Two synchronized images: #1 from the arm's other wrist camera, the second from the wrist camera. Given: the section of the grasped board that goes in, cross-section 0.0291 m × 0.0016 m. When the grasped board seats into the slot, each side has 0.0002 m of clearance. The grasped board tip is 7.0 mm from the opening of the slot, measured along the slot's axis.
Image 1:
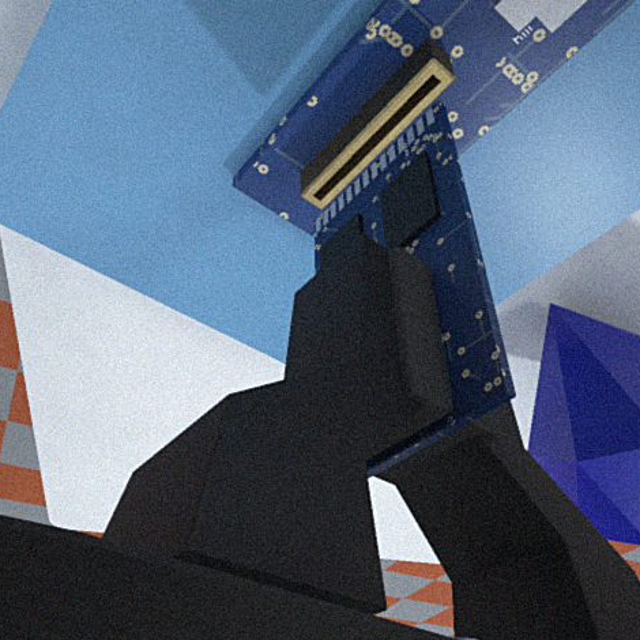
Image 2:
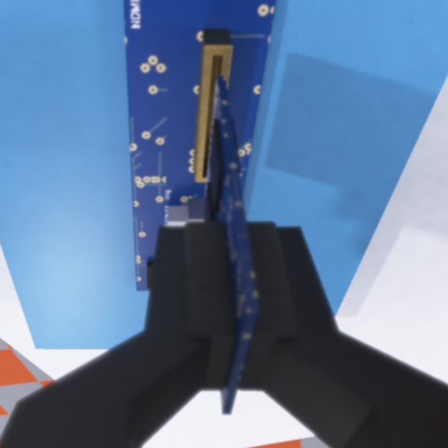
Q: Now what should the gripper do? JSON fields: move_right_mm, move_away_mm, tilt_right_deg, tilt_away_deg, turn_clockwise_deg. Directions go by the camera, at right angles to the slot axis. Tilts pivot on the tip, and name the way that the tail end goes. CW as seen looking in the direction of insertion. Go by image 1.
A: {"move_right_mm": 0.0, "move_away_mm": 0.1, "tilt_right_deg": 0, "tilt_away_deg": 0, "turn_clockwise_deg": 0}
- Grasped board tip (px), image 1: (374,167)
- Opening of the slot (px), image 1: (372,143)
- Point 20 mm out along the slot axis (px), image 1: (380,219)
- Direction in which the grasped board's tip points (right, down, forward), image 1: [0.01, -0.79, 0.62]
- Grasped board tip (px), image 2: (213,142)
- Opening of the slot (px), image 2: (211,122)
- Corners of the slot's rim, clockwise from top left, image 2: (212,55), (223,55), (210,177), (202,177)
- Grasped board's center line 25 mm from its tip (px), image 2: (222,228)
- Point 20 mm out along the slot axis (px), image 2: (217,183)
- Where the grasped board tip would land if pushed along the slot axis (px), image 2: (211,123)
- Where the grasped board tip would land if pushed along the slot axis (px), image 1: (371,142)
